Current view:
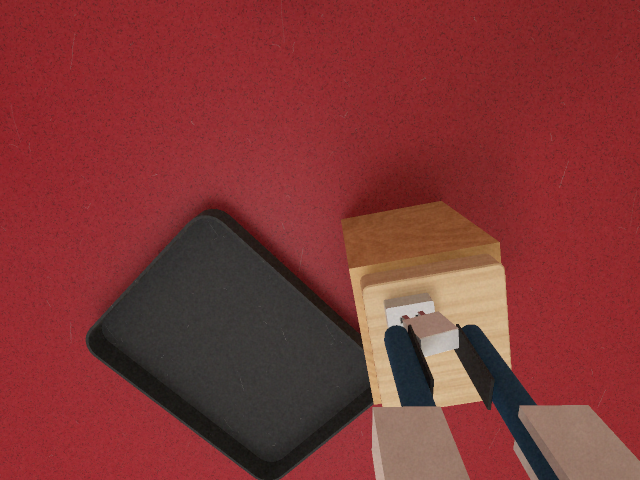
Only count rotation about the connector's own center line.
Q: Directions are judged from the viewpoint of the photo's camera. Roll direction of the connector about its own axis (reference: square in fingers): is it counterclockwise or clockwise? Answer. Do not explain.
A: counterclockwise
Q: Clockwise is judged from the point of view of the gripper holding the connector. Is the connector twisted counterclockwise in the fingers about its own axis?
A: yes
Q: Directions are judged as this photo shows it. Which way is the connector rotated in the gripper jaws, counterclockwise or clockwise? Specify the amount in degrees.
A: counterclockwise, 8°
